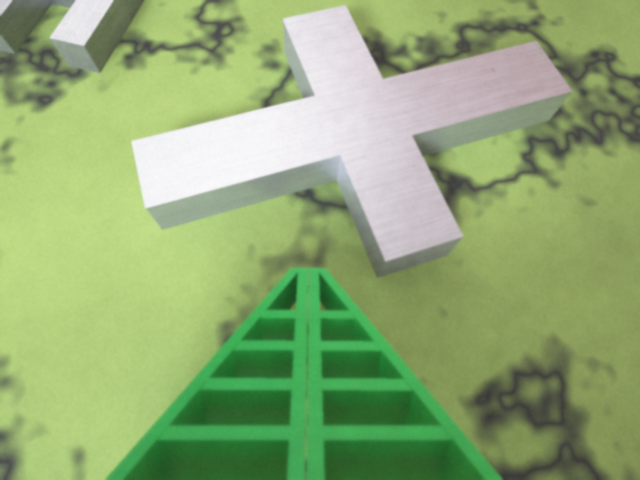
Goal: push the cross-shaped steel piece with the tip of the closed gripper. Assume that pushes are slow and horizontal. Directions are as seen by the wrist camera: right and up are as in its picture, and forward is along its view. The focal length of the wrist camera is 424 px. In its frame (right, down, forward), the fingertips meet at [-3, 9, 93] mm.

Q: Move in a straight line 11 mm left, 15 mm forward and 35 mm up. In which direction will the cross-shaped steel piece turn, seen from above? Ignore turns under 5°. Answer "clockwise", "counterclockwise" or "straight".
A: clockwise

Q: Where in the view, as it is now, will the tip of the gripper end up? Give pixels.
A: [267, 136]

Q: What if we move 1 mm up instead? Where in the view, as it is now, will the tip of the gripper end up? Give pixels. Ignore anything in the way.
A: [308, 277]

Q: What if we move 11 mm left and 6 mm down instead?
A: [257, 309]

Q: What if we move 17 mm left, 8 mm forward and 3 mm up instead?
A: [236, 263]

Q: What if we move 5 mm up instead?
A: [308, 256]
